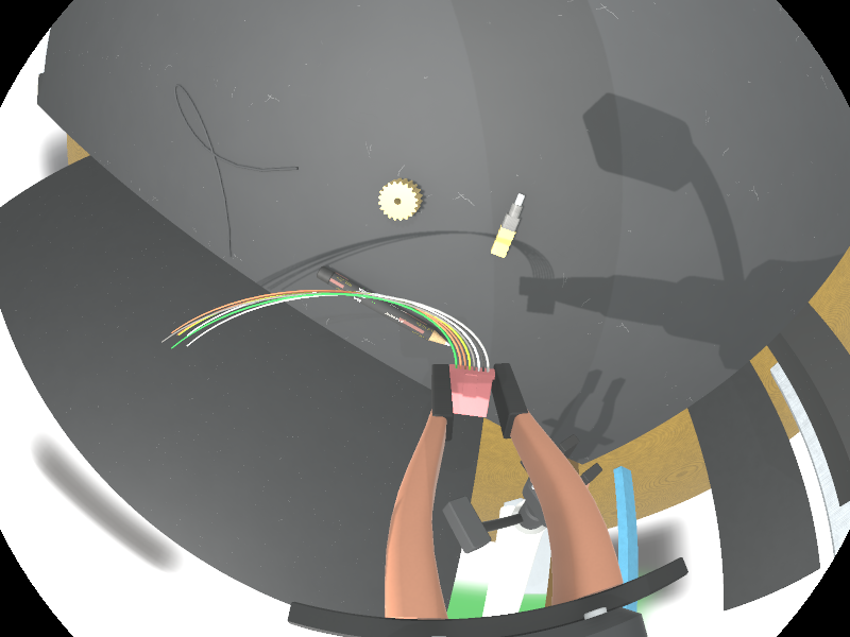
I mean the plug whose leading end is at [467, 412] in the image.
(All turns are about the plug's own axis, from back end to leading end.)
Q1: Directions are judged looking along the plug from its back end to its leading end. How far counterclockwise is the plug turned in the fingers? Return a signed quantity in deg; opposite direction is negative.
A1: -12.7
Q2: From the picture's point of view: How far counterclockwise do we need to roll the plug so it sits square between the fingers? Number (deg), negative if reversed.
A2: 12.7
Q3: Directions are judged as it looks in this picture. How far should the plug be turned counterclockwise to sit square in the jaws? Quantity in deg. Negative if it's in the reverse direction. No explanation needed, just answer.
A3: 12.7
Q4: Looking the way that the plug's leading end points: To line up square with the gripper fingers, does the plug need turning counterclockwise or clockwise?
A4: Counterclockwise
